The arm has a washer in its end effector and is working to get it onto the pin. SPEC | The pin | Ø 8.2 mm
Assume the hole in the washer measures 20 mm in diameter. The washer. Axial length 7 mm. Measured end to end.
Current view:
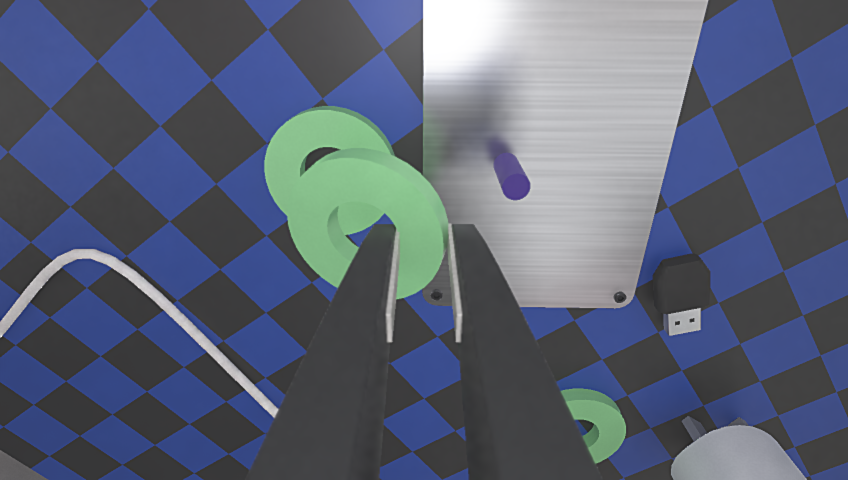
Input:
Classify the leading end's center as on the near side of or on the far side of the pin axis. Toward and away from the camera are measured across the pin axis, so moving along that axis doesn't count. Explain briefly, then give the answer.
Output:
Leading end at (371, 222), pin at (516, 187)
Gap along the axis ≈ 12.0 mm
Pushed straight on, it lands at (376, 205)
Its miss has a component of 8.1 px to the far side
Scale that way ≈ 3.21 px/mm
Offset = 8.1 / 3.21 = 2.5 mm
=> Far side
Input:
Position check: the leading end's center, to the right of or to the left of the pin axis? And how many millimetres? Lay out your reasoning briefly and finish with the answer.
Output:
Leading end at (371, 222), pin at (516, 187)
Gap along the axis ≈ 12.0 mm
Pushed straight on, it lands at (376, 205)
Its miss has a component of 140.6 px left
Scale that way ≈ 3.44 px/mm
Offset = 140.6 / 3.44 = 40.9 mm
=> Left, 40.9 mm
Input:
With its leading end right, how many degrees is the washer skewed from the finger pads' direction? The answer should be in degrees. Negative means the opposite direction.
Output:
15
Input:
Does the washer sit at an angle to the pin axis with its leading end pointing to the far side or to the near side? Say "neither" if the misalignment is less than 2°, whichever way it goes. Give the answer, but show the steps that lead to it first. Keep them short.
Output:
Leading end at (371, 222)
10 mm back along its center line: (358, 242)
If it were straight, that would be at (367, 239)
The difference has a component of 3.1 px to the far side
At about 3.56 px/mm, that's 3.1 / 3.56 = 0.9 mm
Its back end leans asin(0.9 / 10) = 5° that way, so its leading end points to the near side
=> Near side
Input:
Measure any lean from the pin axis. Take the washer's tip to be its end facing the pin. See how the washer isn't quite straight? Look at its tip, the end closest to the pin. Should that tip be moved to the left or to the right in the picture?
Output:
Left
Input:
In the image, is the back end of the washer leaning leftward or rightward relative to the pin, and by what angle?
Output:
Leftward, 15°
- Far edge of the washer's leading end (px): (384, 285)
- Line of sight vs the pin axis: 23°
